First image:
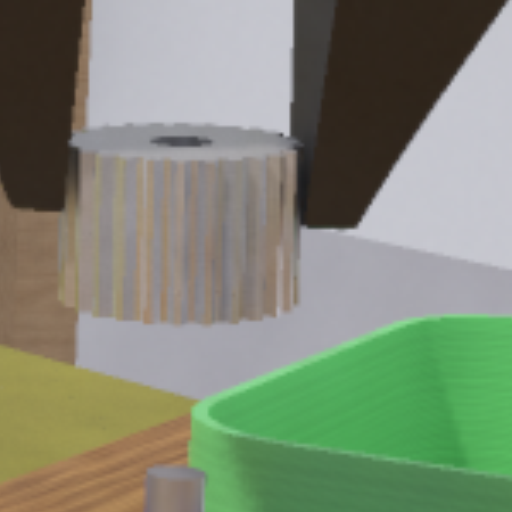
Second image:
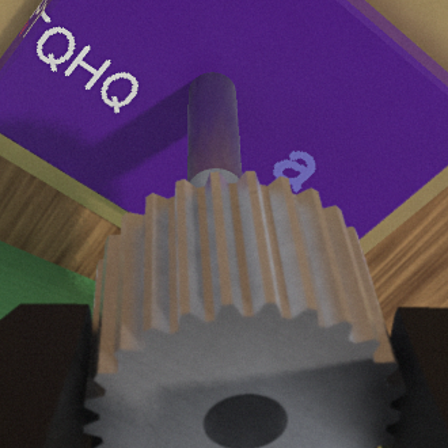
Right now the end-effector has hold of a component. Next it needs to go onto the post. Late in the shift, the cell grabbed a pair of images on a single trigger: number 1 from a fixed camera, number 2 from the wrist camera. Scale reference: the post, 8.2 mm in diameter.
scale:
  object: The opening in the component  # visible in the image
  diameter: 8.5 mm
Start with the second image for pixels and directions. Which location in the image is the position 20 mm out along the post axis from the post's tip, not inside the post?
(218, 283)
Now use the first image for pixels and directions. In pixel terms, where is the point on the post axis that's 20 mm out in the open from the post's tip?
(183, 328)
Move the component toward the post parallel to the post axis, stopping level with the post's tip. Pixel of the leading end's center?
(169, 479)
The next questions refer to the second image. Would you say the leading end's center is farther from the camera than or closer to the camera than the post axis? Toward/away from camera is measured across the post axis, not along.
closer
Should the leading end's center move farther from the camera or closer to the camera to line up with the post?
farther
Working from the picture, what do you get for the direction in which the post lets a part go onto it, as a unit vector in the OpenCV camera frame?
[-0.02, -0.63, 0.78]
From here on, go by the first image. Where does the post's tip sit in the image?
(176, 472)
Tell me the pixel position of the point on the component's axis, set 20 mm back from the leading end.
(181, 151)
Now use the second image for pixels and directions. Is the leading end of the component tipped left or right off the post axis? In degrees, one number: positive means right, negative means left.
-2.1
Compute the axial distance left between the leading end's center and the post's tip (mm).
24.8 mm
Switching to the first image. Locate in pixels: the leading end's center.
(178, 299)
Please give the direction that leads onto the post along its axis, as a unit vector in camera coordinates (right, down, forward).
[-0.05, 0.98, 0.21]
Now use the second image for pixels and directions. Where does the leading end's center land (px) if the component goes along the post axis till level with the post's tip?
(225, 166)
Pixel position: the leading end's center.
(231, 283)
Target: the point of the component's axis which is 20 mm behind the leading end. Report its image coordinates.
(244, 412)
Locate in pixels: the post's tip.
(215, 191)
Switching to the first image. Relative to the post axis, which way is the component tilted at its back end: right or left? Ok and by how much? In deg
left, 1.8°
